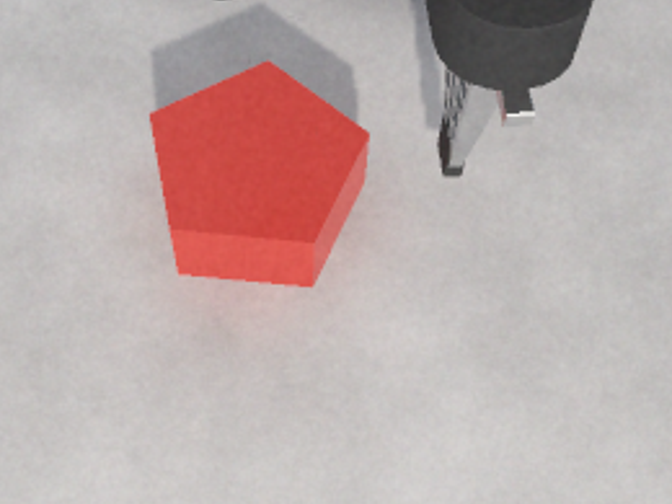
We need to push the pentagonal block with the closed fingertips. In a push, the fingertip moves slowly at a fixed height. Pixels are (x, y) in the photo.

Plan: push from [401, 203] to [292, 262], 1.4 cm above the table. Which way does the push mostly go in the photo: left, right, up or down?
left

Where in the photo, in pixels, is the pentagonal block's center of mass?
[255, 178]

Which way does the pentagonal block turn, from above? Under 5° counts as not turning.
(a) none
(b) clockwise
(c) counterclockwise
b
